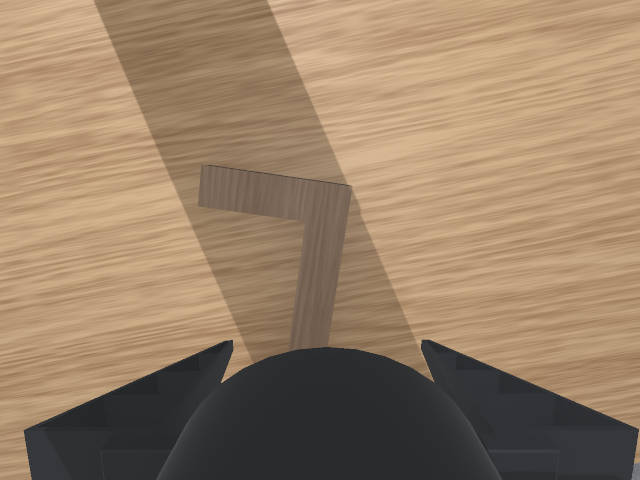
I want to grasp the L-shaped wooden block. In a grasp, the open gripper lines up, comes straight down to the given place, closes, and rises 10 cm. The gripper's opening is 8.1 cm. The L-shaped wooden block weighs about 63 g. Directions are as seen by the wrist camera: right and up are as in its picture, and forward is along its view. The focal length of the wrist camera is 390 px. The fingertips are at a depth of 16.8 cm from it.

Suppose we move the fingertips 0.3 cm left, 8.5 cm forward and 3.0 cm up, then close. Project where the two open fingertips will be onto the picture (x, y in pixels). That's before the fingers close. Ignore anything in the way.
(256, 264) and (381, 263)

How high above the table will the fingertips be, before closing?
1.4 cm

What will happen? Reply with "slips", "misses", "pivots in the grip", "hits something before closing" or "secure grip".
secure grip

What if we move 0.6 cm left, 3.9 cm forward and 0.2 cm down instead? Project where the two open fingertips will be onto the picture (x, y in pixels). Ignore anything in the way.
(238, 329) and (390, 328)

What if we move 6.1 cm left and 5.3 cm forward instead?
(147, 320) and (289, 319)

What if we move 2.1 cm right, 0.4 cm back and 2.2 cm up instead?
(280, 295) and (473, 293)

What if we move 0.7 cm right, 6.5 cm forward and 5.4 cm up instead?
(268, 226) and (404, 224)
